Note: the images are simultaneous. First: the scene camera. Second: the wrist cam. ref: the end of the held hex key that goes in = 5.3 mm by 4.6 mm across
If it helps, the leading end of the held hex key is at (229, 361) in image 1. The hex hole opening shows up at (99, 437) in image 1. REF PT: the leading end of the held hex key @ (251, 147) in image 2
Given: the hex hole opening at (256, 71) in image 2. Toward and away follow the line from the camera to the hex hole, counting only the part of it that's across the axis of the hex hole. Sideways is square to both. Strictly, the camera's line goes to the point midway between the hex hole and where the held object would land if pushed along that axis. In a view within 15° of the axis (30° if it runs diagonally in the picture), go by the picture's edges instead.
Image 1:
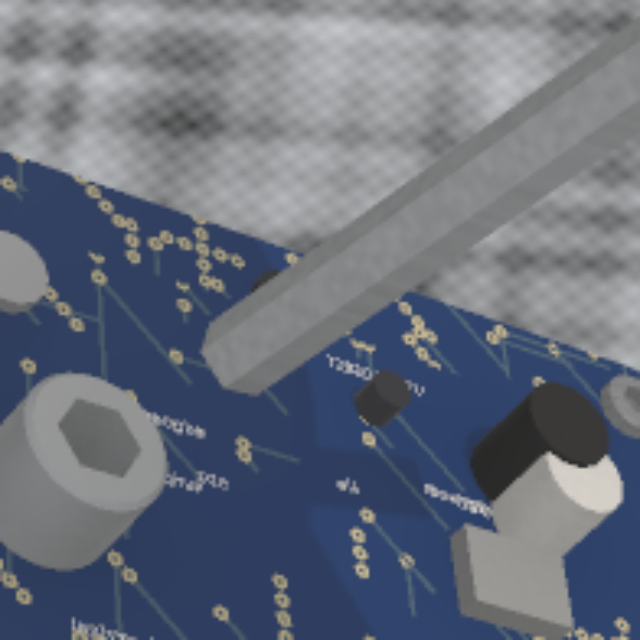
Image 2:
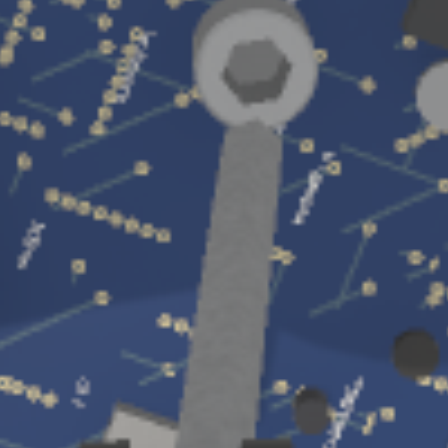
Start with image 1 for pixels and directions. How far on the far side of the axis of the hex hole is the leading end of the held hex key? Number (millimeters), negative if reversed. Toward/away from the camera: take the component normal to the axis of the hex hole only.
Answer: 2
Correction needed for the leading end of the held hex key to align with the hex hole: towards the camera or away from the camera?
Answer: towards
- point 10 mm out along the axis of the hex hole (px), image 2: (264, 106)
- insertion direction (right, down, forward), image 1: [-0.55, 0.60, 0.57]
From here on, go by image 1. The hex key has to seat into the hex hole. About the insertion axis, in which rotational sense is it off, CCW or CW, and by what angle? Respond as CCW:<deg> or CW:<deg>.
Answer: CCW:12
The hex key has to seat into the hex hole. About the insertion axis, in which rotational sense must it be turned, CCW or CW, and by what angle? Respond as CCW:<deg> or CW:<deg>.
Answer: CW:12
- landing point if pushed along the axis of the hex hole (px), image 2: (244, 111)
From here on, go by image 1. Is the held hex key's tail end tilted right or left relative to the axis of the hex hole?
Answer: right
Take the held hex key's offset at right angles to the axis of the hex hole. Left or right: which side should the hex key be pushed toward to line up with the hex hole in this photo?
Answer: left
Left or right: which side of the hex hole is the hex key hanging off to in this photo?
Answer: right
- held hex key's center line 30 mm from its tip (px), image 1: (573, 120)
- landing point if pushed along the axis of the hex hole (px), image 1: (147, 448)
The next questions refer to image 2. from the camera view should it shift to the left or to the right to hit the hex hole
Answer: to the right
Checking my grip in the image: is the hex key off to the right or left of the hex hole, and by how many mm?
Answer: Left, 2 mm
